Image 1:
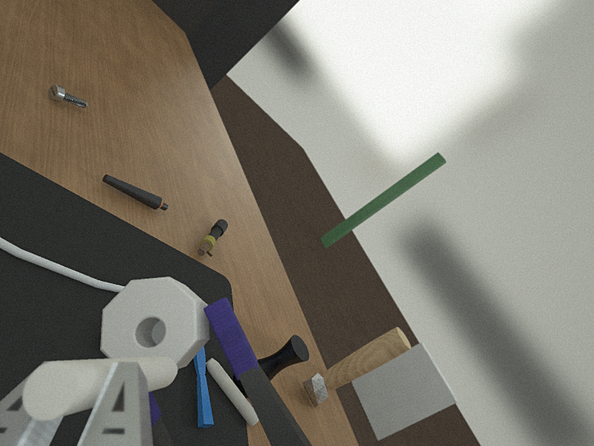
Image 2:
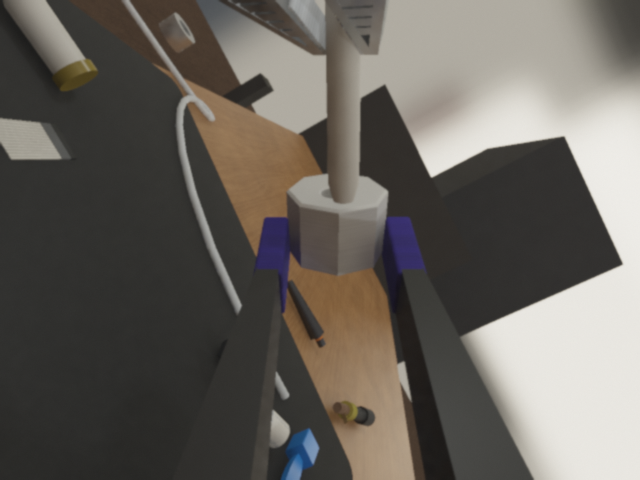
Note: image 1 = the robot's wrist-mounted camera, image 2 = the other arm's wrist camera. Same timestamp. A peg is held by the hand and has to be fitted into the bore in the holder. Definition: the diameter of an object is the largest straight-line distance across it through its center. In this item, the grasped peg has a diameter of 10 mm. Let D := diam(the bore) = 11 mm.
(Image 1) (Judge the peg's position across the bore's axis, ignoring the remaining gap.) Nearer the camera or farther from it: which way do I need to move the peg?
Farther from it.
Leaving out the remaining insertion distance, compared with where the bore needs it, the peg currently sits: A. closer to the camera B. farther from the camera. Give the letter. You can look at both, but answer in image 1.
A
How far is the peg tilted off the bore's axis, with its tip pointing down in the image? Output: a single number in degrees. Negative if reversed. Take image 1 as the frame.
+3
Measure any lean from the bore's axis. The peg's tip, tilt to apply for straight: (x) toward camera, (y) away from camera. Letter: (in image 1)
y
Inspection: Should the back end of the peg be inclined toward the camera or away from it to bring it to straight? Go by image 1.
The back end should be inclined 2° toward the camera.
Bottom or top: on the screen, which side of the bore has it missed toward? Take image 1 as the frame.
bottom
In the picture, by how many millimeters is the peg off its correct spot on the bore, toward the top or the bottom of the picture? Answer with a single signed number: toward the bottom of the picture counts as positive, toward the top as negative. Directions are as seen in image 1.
+14 mm
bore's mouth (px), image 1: (149, 332)
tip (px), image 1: (167, 370)
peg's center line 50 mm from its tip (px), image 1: (87, 384)
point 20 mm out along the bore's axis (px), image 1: (127, 331)
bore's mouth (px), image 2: (335, 192)
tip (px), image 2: (343, 200)
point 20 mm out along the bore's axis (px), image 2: (336, 137)
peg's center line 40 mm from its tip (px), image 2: (343, 68)
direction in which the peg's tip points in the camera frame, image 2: [0.02, 0.90, 0.43]
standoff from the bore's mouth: 4 mm
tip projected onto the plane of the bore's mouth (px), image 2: (343, 210)
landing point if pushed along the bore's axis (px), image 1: (171, 369)
